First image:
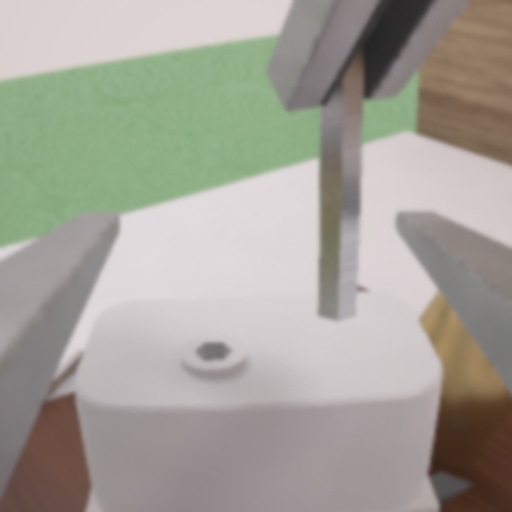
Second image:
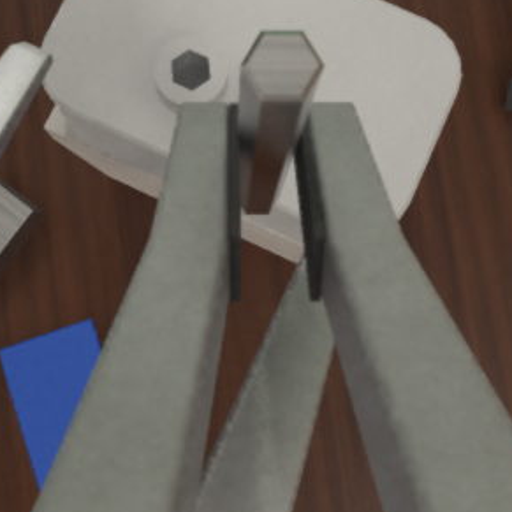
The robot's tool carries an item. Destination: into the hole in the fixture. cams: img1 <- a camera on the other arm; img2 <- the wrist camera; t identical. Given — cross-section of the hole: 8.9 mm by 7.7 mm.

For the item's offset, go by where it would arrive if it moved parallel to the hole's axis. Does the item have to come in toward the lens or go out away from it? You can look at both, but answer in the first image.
out
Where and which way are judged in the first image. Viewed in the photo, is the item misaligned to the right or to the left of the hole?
Right
